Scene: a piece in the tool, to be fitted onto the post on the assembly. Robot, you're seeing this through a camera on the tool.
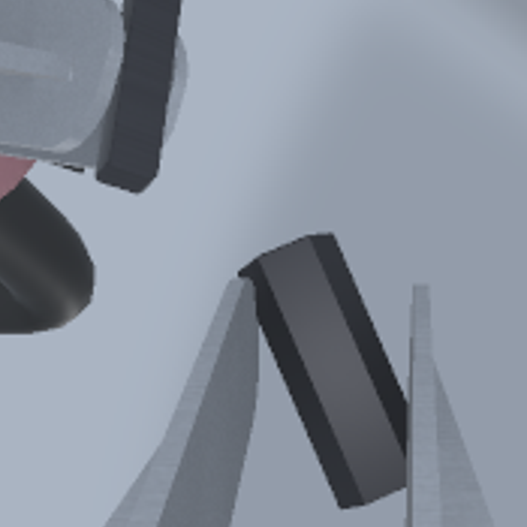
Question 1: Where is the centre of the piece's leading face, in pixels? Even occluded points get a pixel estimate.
(285, 251)
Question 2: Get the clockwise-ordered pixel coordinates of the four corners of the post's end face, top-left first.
(112, 165), (153, 179), (138, 195), (98, 182)
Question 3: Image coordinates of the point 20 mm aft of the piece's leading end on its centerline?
(342, 383)
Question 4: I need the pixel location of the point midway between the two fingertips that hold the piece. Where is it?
(334, 323)
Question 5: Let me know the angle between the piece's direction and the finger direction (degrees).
59.7
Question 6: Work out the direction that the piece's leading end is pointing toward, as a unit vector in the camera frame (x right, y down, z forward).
[-0.40, -0.92, 0.00]
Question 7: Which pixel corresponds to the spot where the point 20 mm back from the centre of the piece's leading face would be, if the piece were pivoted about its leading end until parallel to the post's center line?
(273, 389)
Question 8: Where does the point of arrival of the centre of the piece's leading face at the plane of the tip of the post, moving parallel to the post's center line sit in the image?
(286, 229)
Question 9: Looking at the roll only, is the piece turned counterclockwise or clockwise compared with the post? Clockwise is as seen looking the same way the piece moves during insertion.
Counterclockwise
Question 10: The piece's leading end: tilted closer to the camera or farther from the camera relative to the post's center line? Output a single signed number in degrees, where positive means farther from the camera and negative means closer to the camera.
-12.8
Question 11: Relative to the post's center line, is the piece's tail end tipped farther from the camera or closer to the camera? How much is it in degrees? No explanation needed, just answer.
12.8° farther
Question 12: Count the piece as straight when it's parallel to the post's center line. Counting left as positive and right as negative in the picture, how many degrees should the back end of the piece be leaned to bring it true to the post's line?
29.1°
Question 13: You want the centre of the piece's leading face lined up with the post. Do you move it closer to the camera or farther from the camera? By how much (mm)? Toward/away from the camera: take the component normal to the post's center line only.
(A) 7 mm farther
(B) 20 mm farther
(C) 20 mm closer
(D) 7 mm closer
D
